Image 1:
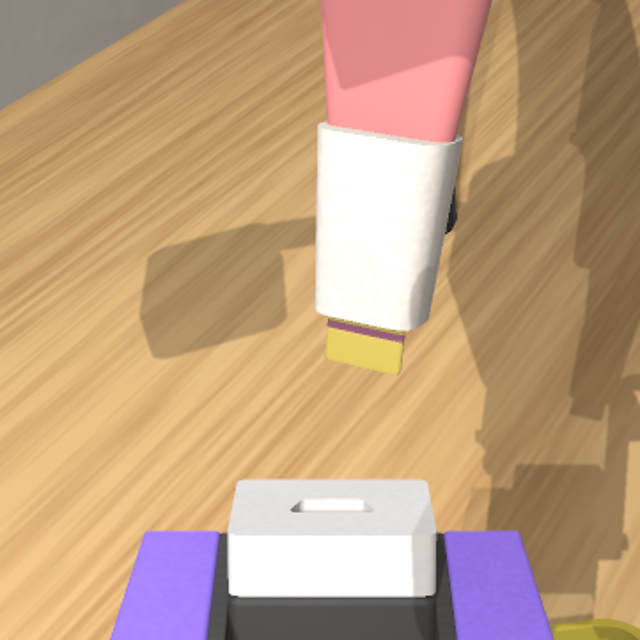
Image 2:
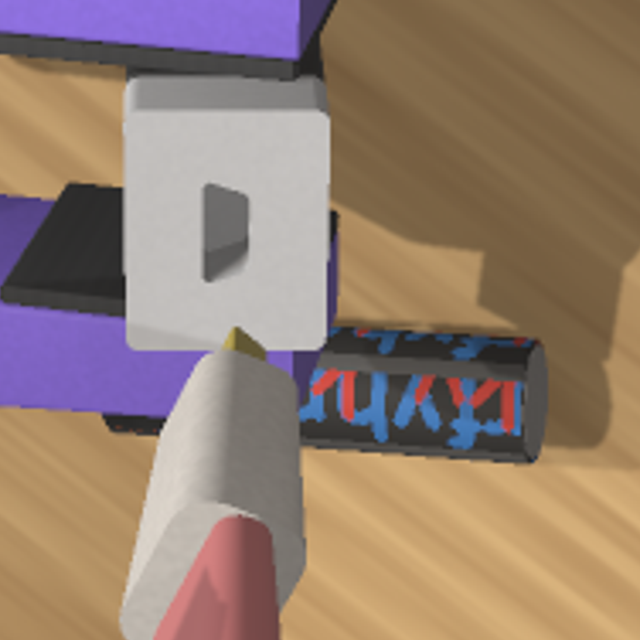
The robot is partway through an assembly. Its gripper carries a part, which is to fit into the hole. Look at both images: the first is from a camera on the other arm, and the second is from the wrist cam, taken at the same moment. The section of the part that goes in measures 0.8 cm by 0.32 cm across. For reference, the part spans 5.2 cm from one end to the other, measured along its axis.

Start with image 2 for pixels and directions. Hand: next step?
Tilt the part's rear end 4° right and 5° toward the camera, pivoting on its tip. Twist it 23° counterclockwise, as seen from its rear end. Shift the part 3.4 mm toward the camera. Then slide it straight in.
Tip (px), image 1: (366, 363)
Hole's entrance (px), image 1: (332, 505)
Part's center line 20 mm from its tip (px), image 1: (386, 165)
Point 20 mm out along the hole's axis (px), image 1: (332, 311)
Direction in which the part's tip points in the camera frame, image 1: [-0.09, 0.97, 0.24]
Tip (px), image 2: (231, 373)
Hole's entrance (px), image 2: (226, 233)
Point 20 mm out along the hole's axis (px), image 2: (230, 368)
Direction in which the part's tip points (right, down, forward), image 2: [0.08, -0.48, 0.87]
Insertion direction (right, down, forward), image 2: [0.02, -0.40, 0.92]
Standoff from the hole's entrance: 14.8 mm
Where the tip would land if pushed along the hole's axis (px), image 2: (228, 274)
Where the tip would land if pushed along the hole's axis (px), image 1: (366, 505)

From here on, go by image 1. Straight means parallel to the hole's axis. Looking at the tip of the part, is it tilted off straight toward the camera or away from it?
Away

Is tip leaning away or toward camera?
away
